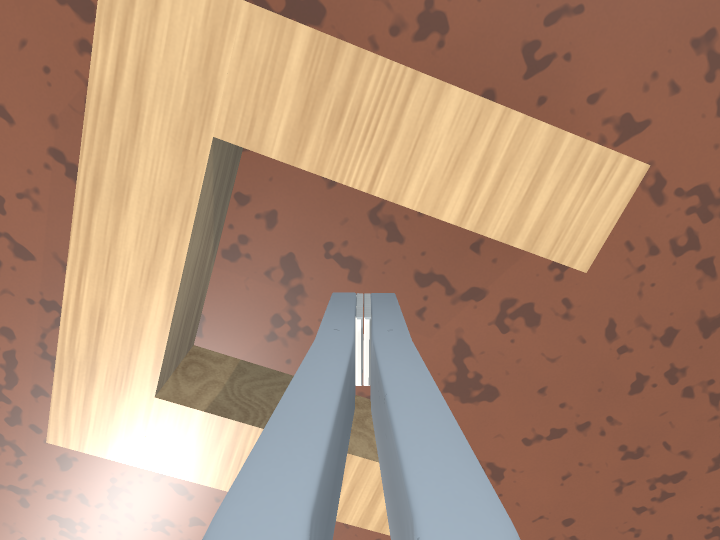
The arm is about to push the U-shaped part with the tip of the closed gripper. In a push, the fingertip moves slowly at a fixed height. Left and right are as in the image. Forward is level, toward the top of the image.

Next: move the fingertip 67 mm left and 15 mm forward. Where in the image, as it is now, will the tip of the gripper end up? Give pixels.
[122, 276]

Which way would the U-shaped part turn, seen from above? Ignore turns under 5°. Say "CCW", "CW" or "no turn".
no turn
